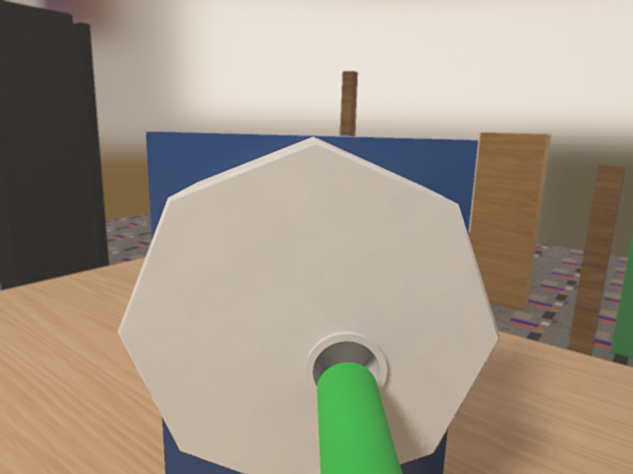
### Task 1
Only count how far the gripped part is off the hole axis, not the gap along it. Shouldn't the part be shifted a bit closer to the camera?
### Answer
Yes
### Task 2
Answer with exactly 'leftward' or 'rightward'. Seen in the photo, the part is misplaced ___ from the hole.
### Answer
leftward
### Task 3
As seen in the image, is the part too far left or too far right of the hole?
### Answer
Too far left
